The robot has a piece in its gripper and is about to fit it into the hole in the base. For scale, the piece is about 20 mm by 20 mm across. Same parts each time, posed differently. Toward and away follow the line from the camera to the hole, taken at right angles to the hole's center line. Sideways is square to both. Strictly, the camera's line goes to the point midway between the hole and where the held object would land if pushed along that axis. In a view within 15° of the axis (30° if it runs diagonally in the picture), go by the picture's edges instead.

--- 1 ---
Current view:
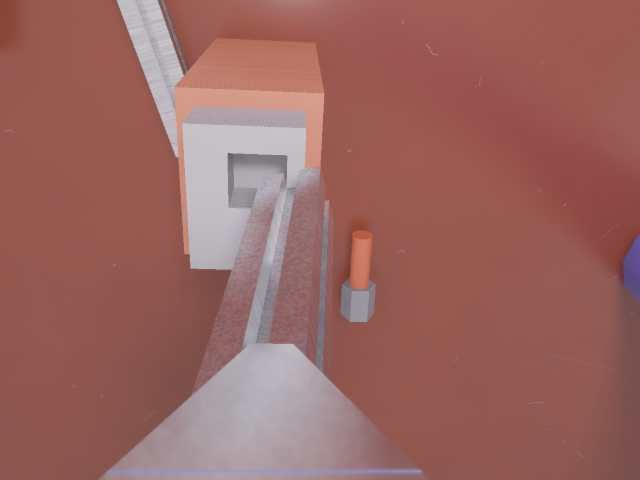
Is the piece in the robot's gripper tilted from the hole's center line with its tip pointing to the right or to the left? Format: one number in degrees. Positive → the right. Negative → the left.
+4
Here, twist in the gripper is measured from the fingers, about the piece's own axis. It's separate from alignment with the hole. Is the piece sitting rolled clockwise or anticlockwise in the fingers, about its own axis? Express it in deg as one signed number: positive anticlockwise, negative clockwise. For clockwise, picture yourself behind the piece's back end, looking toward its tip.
+16
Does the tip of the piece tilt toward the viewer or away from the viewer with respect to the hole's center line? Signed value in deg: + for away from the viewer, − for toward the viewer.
-1

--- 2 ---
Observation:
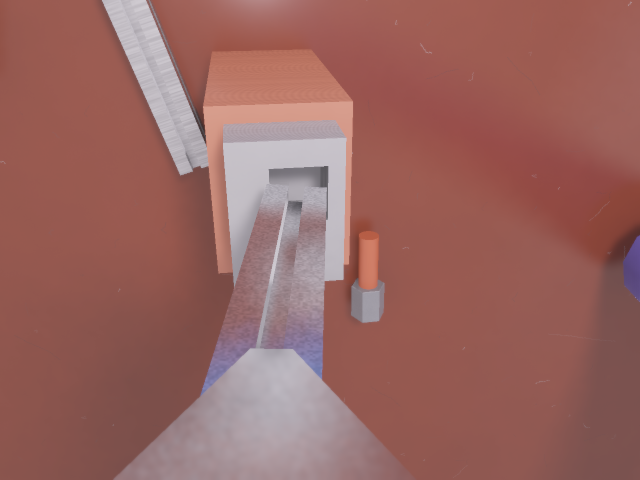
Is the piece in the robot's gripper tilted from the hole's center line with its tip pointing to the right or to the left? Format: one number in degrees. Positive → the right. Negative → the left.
+8
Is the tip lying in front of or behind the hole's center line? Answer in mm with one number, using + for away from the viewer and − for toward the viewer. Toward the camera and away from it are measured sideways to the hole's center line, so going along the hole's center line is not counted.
+2
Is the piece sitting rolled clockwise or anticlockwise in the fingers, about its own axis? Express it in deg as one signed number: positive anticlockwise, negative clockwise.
0
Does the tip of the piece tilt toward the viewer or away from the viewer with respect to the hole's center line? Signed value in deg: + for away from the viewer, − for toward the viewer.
+4

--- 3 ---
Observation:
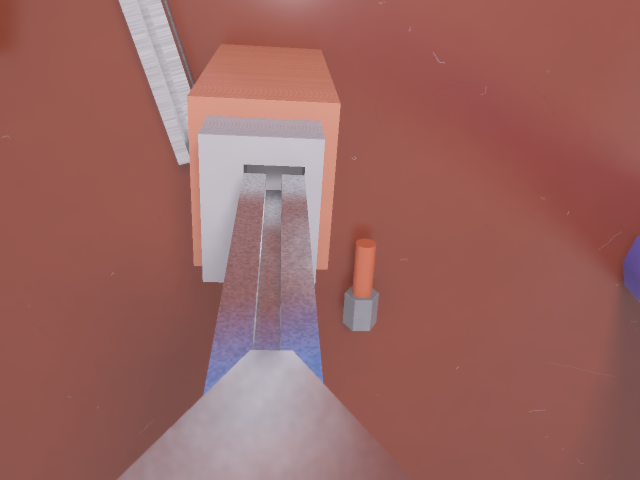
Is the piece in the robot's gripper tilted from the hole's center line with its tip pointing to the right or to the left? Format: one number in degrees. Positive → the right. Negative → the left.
0
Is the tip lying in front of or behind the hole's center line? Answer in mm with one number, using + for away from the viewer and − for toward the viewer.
0
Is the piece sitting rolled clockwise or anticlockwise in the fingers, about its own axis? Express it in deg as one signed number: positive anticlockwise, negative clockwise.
0
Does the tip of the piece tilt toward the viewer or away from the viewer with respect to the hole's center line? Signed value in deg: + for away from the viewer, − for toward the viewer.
0

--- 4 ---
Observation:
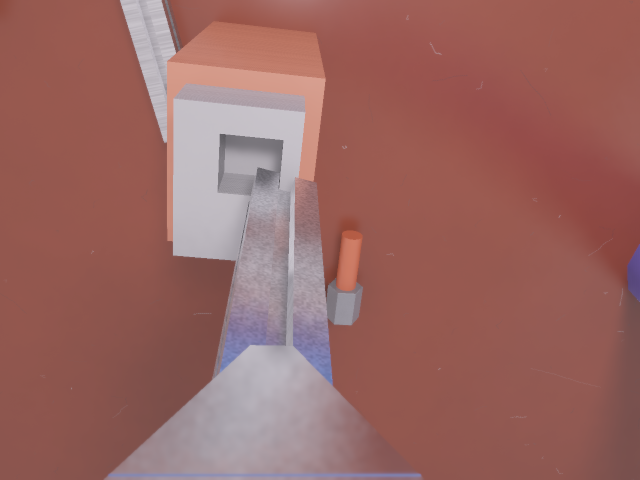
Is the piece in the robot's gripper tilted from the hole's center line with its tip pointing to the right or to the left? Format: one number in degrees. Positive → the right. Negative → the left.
0
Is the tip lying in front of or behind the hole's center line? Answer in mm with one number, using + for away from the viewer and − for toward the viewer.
+9
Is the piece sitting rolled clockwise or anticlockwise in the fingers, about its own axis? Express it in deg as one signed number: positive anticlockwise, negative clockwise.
-13
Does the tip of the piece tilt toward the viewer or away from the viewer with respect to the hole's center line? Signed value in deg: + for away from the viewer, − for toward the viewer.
0

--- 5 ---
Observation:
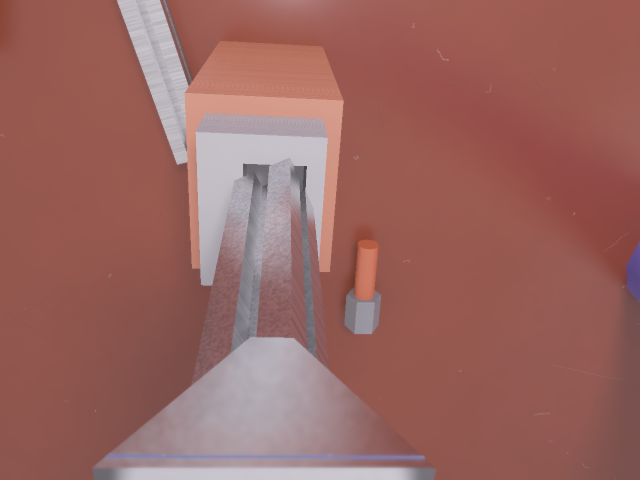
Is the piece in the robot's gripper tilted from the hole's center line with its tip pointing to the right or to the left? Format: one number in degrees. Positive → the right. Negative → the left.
0
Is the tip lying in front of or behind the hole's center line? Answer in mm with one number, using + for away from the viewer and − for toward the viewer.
0
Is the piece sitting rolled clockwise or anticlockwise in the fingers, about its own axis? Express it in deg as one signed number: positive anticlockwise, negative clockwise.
+26
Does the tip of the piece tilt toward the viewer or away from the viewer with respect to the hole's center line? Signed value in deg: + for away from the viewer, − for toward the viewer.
-2

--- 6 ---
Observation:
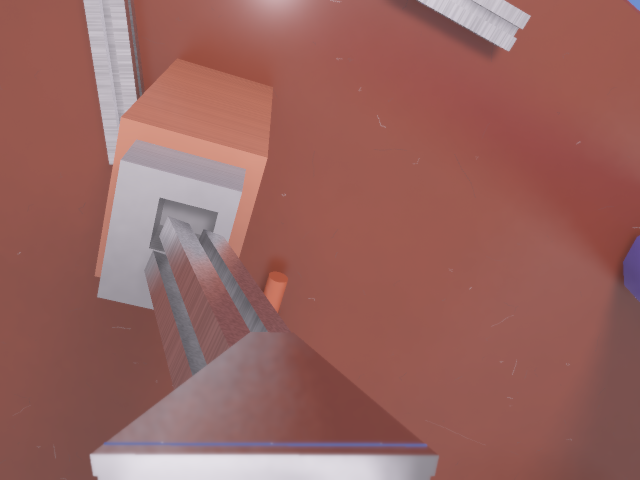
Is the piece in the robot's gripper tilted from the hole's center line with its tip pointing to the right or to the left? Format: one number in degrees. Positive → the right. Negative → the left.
-13
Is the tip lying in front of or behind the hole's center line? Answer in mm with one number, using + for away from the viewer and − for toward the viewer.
0
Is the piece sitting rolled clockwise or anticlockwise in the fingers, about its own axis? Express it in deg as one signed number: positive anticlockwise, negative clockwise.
-27
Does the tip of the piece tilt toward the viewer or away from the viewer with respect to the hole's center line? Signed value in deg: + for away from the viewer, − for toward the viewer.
+14

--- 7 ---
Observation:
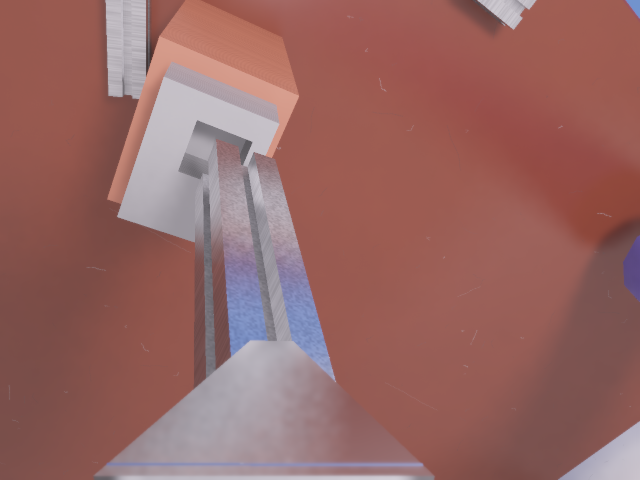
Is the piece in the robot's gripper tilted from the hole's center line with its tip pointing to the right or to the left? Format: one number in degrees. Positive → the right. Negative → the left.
-4
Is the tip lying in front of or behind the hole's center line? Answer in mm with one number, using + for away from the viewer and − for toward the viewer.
-3
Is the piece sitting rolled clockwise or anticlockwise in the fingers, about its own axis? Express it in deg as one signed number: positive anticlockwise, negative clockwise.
-20
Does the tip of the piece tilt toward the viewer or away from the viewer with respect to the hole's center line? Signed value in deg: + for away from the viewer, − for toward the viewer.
-2

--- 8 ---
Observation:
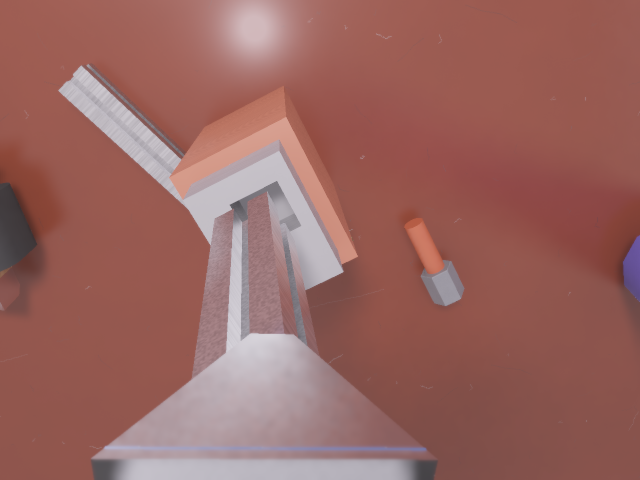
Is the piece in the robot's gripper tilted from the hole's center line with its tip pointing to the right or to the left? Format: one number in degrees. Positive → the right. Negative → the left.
-3
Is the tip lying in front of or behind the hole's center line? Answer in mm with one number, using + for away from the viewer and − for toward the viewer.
-4
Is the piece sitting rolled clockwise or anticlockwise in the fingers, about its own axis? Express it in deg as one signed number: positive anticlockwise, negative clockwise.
+29
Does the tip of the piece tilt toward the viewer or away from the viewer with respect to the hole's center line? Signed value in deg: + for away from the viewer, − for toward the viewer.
-1
